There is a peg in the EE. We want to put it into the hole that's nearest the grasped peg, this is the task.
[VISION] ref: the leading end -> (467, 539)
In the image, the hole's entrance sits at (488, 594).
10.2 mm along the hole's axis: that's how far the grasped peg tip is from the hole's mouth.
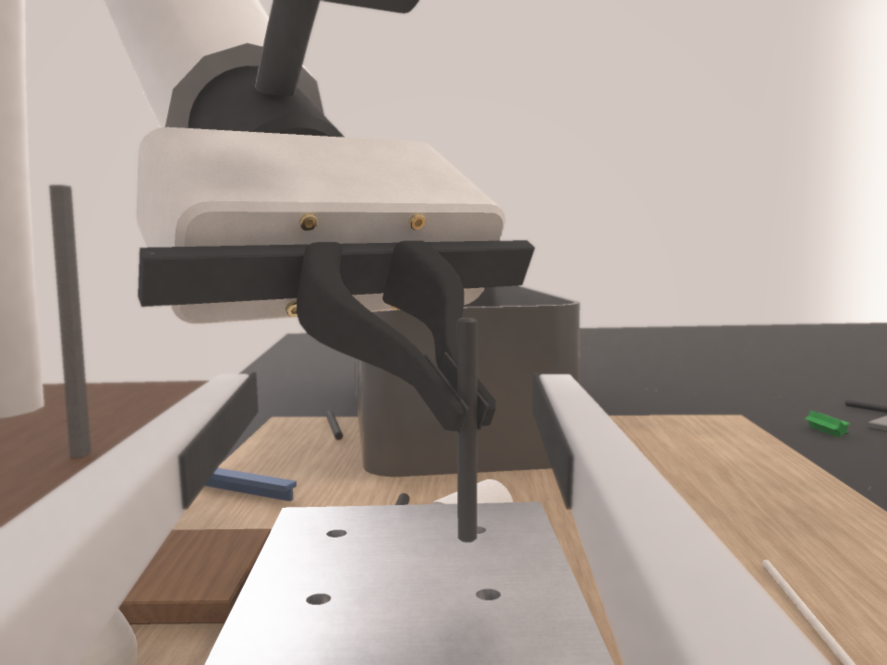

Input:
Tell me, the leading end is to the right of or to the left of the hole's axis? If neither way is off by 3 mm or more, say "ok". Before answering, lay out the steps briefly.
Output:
Leading end at (467, 539), hole at (488, 594)
Gap along the axis ≈ 10.2 mm
Pushed straight in, it lands at (467, 580)
Its miss has a component of 20.4 px to the left
Scale that way ≈ 4.25 px/mm
Offset = 20.4 / 4.25 = 4.8 mm
Final answer: Left
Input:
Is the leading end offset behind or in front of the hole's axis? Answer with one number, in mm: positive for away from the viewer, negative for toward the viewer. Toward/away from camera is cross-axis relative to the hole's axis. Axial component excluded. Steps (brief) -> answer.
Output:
Leading end at (467, 539), hole at (488, 594)
Gap along the axis ≈ 10.2 mm
Pushed straight in, it lands at (467, 580)
Its miss has a component of 13.9 px away from the viewer
Scale that way ≈ 1.94 px/mm
Offset = 13.9 / 1.94 = 7.2 mm
Final answer: +7.2
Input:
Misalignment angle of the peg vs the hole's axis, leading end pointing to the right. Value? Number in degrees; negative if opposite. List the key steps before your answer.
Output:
Leading end at (467, 539)
50 mm back along its center line: (467, 332)
If it were straight, that would be at (465, 332)
The difference has a component of 1.7 px to the right
At about 4.34 px/mm, that's 1.7 / 4.34 = 0.4 mm
Its upper end leans asin(0.4 / 50) = 0° that way
Final answer: 0
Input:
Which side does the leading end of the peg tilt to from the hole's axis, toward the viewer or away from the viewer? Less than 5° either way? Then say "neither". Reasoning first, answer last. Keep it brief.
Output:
Leading end at (467, 539)
50 mm back along its center line: (467, 332)
If it were straight, that would be at (465, 332)
The difference has a component of 0.0 px away from the viewer
At about 0.55 px/mm, that's 0.0 / 0.55 = 0.0 mm
Its upper end leans asin(0.0 / 50) = 0° that way
Final answer: neither
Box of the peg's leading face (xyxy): [460, 537, 474, 542]
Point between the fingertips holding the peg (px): (474, 419)
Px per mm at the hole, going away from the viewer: 2.0
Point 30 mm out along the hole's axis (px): (487, 468)
